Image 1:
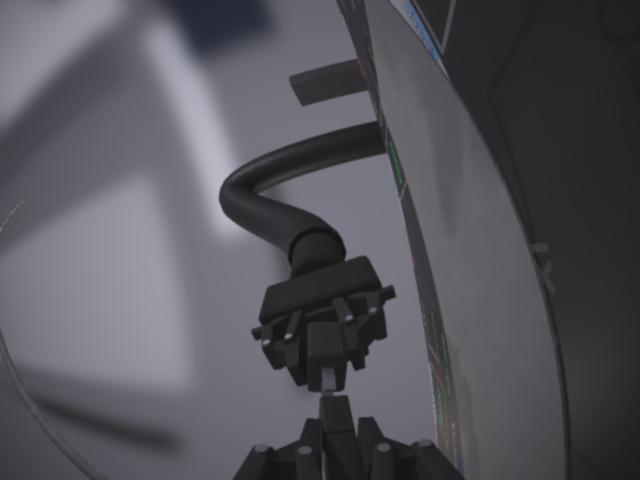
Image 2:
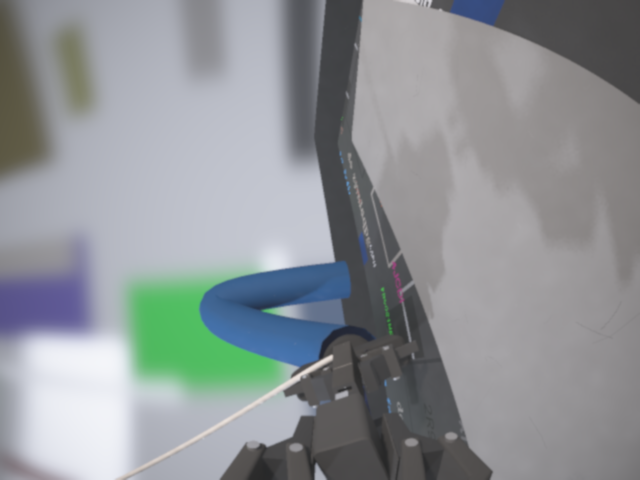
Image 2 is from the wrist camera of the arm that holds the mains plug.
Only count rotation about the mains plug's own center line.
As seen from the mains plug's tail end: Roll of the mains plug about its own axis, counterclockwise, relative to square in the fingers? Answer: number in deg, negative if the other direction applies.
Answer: +21
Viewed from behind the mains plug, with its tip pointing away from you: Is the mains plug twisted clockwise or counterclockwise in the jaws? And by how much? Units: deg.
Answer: counterclockwise, 21 degrees
